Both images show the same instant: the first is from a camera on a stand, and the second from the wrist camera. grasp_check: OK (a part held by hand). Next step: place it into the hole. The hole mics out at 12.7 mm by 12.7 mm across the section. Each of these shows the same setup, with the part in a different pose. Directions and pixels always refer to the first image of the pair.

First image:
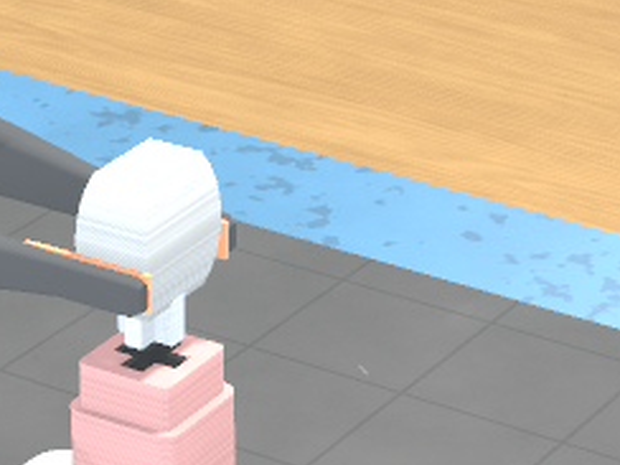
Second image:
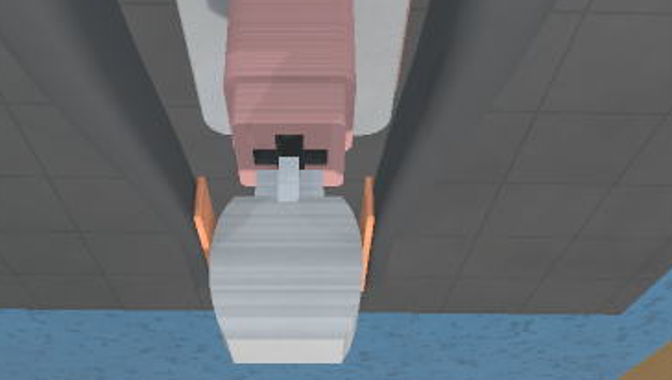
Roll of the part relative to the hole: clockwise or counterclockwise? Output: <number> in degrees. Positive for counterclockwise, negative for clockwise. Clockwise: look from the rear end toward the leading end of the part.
0
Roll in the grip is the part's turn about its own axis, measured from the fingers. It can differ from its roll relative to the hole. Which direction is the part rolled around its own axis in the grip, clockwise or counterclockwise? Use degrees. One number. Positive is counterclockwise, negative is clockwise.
0
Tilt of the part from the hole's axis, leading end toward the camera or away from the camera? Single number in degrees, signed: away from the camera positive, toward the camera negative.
0
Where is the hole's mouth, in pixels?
x=151, y=353
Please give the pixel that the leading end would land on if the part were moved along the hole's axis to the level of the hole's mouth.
x=151, y=353
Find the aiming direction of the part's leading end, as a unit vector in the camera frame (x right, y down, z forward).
[0.00, 0.81, 0.58]

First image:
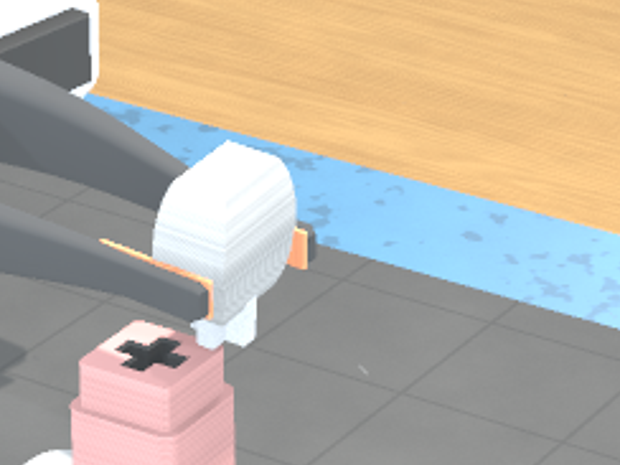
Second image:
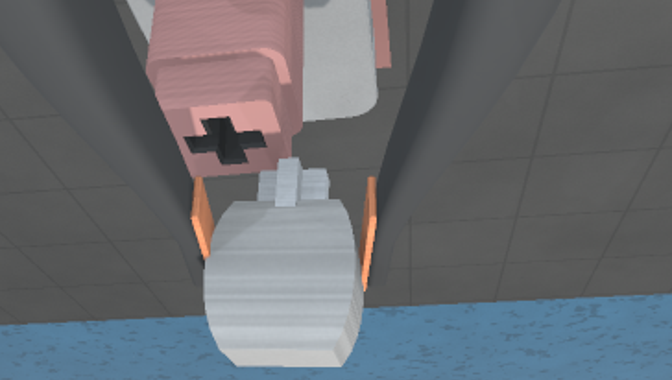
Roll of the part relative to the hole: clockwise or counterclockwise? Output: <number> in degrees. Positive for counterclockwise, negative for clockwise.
0
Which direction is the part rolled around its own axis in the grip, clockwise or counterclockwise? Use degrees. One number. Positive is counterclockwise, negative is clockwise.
9
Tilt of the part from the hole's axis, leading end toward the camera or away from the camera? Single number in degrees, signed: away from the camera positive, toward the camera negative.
5
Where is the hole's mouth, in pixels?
x=151, y=353
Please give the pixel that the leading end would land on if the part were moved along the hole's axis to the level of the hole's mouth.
x=222, y=342
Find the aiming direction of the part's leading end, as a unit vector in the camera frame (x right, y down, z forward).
[-0.02, 0.76, 0.65]
